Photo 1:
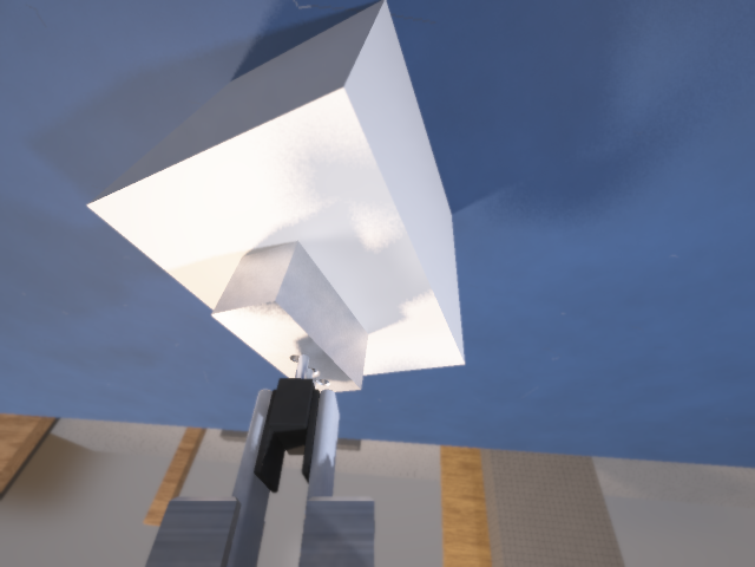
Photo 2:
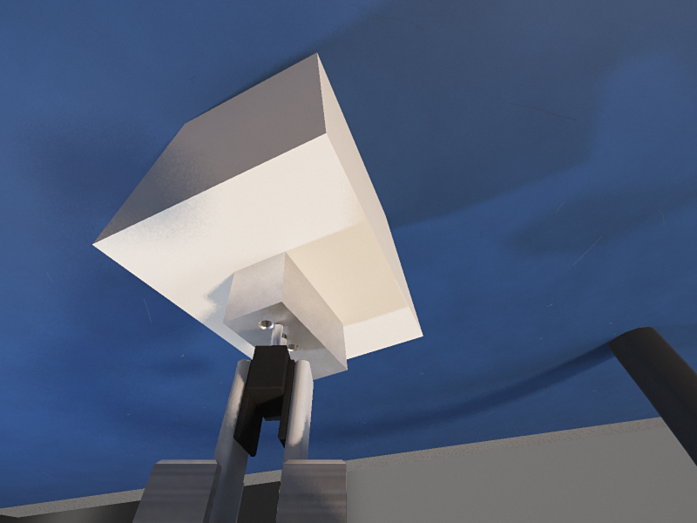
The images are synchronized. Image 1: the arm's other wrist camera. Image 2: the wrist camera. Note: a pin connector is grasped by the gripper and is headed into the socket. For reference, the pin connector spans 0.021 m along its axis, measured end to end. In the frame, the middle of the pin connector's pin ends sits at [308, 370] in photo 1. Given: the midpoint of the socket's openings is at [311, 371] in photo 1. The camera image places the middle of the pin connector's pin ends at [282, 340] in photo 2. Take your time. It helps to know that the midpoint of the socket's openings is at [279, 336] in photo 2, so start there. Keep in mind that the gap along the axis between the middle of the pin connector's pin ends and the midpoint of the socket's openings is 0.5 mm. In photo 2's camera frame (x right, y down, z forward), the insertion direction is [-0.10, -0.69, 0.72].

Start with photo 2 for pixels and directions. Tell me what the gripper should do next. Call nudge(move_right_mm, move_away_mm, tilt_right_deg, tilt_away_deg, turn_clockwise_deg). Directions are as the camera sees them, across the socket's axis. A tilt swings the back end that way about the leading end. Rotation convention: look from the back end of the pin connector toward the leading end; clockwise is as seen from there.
nudge(-0.8, -1.1, 4, -2, -23)
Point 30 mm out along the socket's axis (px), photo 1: [284, 477]
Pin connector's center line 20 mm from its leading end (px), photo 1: [296, 436]
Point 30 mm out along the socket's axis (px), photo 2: [272, 435]
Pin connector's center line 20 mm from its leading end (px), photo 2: [273, 401]
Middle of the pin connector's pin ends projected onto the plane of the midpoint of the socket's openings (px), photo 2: [282, 338]
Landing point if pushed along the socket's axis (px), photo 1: [308, 369]
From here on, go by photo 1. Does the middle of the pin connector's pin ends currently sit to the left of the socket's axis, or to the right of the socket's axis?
Left
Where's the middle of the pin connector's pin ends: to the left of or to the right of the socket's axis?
Left
